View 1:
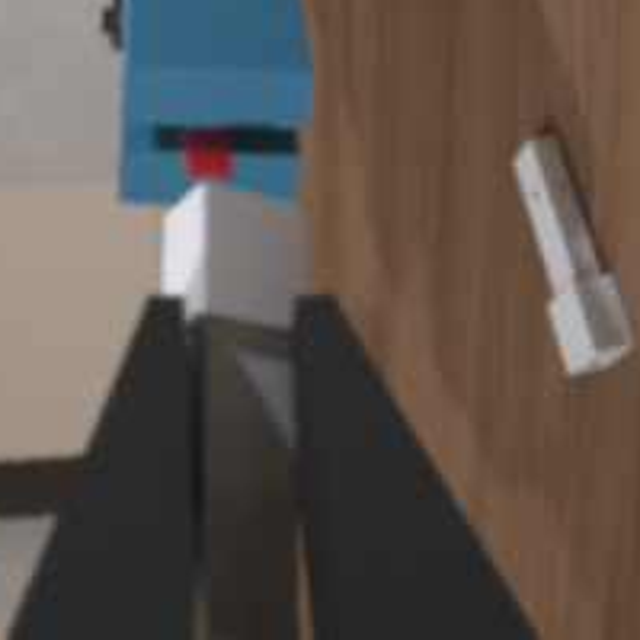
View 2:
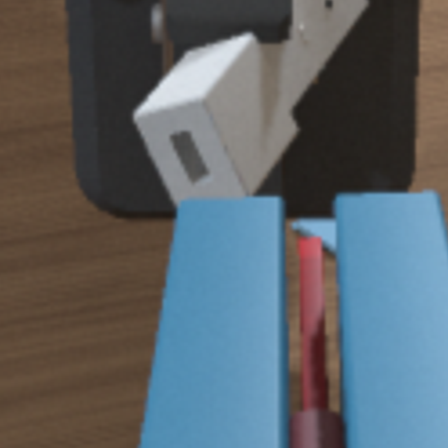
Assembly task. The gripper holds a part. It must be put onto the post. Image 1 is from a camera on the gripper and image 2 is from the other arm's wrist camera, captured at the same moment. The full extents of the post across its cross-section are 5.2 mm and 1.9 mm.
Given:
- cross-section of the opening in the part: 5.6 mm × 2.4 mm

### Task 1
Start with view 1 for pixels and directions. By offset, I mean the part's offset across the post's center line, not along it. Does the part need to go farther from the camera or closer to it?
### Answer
Farther from the camera, by 10.8 mm.
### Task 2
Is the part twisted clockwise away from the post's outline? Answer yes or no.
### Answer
Yes
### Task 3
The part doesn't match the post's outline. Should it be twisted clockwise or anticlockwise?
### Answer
anticlockwise
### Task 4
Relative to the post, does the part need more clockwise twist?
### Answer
No.
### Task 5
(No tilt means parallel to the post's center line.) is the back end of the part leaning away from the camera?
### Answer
yes
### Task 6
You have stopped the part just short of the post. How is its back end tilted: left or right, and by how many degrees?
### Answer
Left, 4°
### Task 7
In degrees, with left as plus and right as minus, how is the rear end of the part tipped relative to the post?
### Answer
+4°
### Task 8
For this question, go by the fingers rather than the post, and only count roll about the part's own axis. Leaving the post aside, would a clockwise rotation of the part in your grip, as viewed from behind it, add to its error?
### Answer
Yes
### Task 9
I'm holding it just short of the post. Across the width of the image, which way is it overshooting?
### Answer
To the right.
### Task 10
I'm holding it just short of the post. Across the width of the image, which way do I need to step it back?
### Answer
To the left.
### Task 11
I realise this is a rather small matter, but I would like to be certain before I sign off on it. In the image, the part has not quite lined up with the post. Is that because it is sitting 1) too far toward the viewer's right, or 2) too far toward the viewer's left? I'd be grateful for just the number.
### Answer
1
